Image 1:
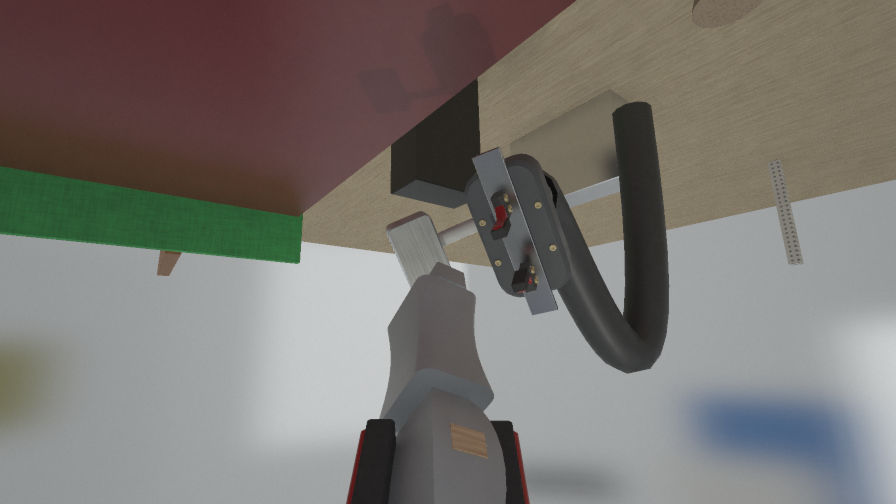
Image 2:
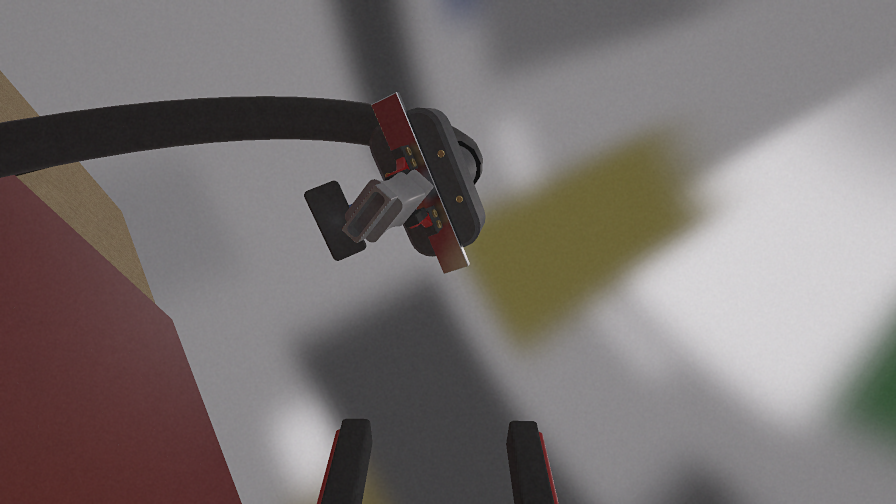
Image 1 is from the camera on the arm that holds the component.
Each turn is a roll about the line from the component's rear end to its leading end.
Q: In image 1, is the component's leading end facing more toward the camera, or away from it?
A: away
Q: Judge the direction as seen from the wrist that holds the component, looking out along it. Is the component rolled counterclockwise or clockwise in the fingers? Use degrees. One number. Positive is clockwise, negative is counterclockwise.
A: 27.6
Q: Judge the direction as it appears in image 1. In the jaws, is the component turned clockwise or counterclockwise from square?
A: clockwise
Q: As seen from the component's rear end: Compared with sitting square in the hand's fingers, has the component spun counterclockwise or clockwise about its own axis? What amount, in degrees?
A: 27.6° clockwise
